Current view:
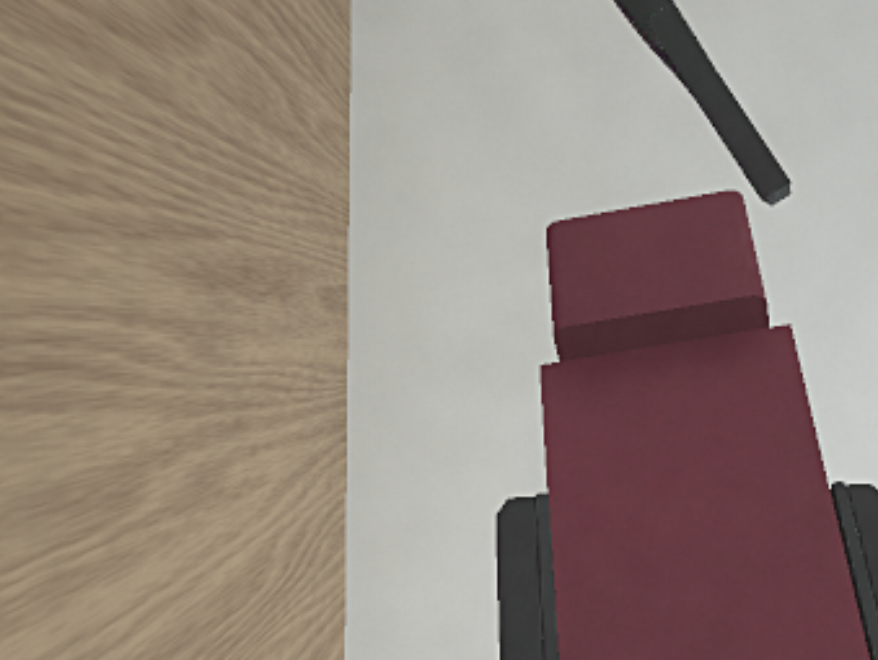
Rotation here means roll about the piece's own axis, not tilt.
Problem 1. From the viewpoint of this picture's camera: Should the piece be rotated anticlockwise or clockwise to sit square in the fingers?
Clockwise
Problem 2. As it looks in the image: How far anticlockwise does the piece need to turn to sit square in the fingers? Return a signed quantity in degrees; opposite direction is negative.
-10
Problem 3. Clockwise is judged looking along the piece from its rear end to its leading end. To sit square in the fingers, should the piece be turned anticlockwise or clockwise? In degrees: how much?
Clockwise, 10°
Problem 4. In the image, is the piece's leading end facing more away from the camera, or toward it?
Away
